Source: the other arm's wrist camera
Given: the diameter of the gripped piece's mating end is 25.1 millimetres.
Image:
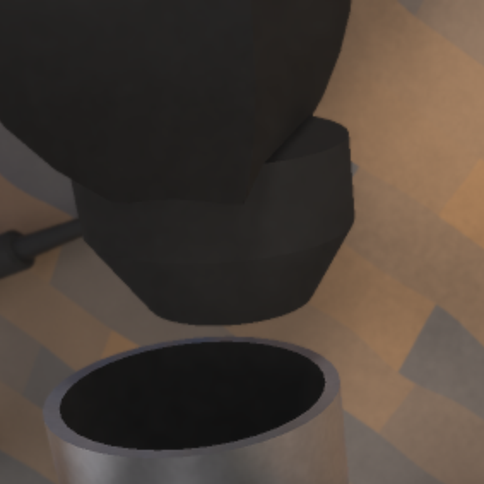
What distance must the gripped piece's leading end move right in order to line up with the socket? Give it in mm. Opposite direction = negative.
-5
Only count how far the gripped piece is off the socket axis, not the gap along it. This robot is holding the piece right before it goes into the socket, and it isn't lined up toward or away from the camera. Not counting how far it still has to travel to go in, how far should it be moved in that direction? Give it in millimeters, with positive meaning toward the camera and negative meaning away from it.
+2 mm
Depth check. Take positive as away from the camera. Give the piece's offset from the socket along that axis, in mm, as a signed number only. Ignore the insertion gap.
+2
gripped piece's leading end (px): (231, 296)
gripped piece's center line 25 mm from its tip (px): (195, 24)
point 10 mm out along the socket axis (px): (181, 294)
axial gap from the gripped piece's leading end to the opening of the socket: 9 mm
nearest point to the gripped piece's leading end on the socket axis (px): (183, 308)
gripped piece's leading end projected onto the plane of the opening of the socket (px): (242, 376)
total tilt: 0°
